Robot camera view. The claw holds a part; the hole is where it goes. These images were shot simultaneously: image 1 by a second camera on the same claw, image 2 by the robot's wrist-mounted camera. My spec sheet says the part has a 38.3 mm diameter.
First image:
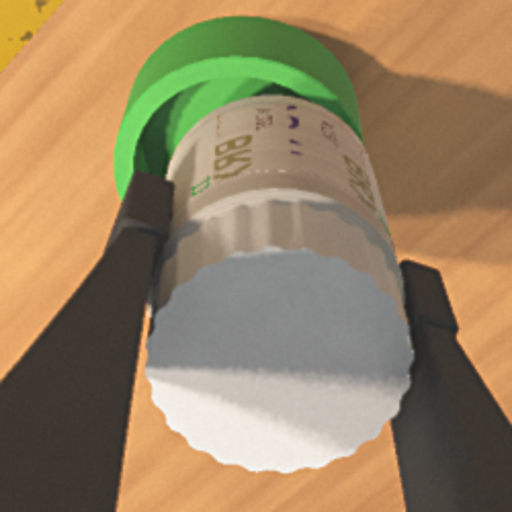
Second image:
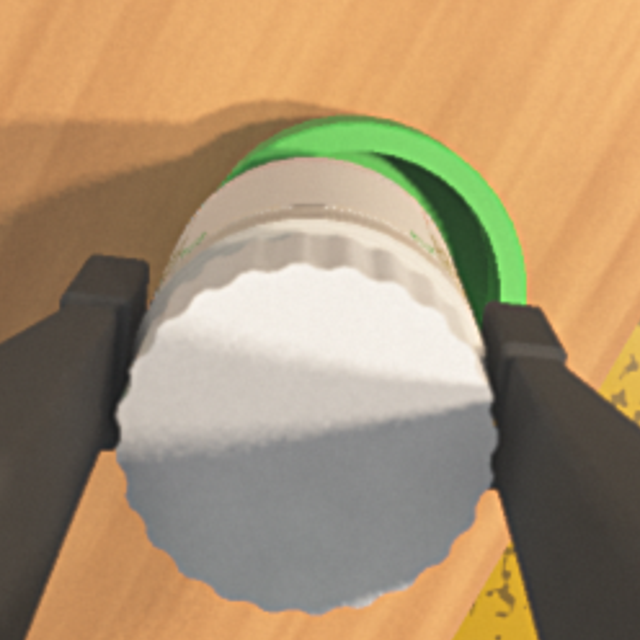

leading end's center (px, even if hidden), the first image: x=270, y=186
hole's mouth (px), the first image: x=239, y=172
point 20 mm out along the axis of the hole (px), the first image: x=235, y=236
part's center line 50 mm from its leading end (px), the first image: x=278, y=359
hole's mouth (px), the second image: x=356, y=295
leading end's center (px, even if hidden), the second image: x=312, y=294
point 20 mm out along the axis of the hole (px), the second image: x=362, y=328
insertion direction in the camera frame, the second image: [-0.08, -0.19, 0.98]
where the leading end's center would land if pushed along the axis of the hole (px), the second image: x=312, y=291
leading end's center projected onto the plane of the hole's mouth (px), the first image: x=270, y=181
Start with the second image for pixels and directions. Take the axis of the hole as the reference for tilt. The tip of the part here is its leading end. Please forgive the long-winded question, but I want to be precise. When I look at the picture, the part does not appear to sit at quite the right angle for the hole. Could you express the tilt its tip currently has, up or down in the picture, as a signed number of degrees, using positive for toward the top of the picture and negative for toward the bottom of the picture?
+5°
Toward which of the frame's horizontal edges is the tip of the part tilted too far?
Toward the top edge
